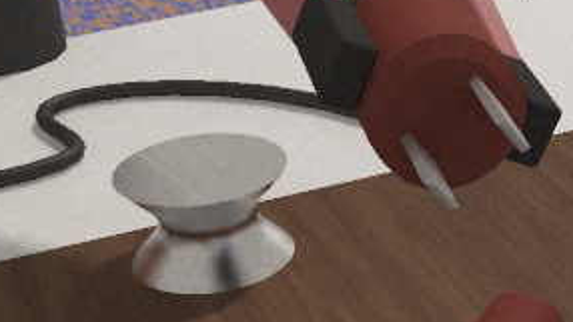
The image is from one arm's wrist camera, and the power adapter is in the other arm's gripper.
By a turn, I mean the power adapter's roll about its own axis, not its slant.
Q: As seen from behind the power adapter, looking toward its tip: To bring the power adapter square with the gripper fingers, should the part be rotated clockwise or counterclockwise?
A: Clockwise

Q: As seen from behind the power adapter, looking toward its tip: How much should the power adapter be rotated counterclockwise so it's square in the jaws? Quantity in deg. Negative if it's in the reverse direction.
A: -28.8
